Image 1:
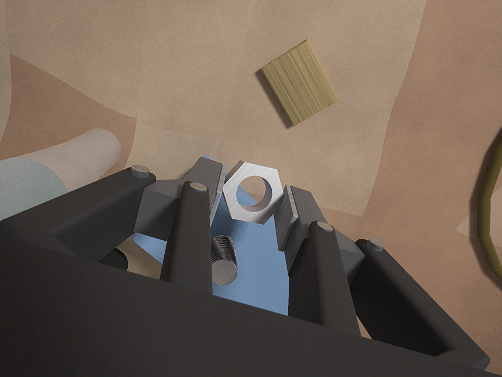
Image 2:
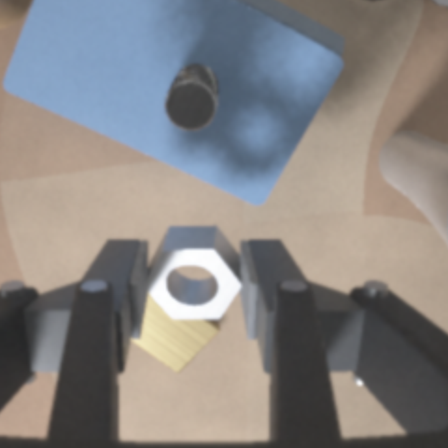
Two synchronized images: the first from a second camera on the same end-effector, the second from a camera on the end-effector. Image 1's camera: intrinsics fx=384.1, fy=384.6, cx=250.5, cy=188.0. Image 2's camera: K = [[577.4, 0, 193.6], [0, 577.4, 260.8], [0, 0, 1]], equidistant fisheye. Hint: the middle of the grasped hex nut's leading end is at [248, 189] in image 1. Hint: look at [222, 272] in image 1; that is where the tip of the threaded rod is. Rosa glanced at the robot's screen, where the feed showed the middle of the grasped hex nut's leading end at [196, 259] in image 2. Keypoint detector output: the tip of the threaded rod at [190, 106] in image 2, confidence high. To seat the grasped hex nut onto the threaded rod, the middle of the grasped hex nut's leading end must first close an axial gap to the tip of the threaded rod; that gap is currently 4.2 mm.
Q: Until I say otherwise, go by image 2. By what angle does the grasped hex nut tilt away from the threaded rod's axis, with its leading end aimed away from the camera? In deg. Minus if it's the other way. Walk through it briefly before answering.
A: If it were straight, the grasped hex nut would be seen about 28° from end-on
It's seen about 36° from end-on
Its rear end leans 36 - 28 = 8° away from the camera, so its leading end points towards the camera
Answer: -8
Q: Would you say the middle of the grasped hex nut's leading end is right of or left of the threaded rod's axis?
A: Right
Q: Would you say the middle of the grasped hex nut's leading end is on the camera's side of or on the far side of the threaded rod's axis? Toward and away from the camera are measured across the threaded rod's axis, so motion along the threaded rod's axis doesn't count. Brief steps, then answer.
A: Image 2: leading end at [196, 259], threaded rod at [190, 106]
Image 1: leading end at [248, 189], threaded rod at [222, 272]
Let g be the gap along the axis, d the offset away from image 2's camera, and s the offset to the right in image 2
s ≈ 6.6 mm
In image 2 it looks 34.5 mm out along the axis: 0.23 g + 0.97 d - 0.11 s = 34.5
In image 1 it looks -28.6 mm out along the axis: 0.46 g - 0.79 d - 0.41 s = -28.6
Solving: g = 4.3 mm, d = 35.3 mm
Answer: Far side
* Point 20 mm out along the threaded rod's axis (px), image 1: [223, 300]
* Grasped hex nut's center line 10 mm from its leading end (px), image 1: [254, 193]
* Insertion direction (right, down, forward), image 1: [-0.09, -0.26, 0.96]
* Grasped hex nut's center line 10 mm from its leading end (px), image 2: [192, 285]
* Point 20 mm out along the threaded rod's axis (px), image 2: [184, 129]
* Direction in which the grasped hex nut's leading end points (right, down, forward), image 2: [0.11, -0.59, 0.80]
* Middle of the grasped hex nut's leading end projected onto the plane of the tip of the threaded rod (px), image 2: [197, 251]
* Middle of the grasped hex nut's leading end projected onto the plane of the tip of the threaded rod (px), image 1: [247, 186]
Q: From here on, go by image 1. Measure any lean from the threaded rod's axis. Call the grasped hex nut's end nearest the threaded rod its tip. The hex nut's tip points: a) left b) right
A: a
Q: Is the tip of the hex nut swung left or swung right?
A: It's swung left.
